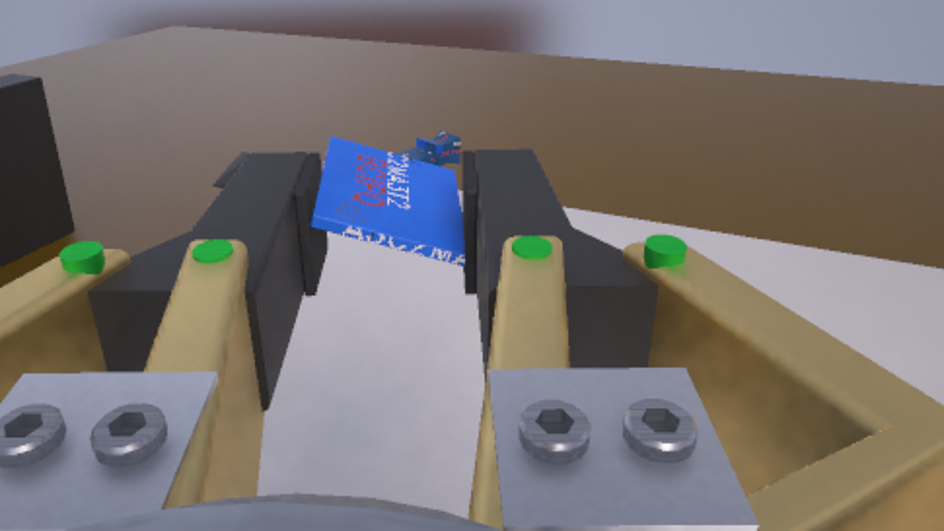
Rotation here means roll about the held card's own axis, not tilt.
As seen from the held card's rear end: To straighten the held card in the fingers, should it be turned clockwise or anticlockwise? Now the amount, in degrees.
anticlockwise, 19°
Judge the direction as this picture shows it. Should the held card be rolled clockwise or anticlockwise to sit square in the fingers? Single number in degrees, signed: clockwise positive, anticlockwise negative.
-19
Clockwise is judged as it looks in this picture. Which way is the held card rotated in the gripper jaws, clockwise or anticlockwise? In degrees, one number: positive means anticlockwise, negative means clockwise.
-19
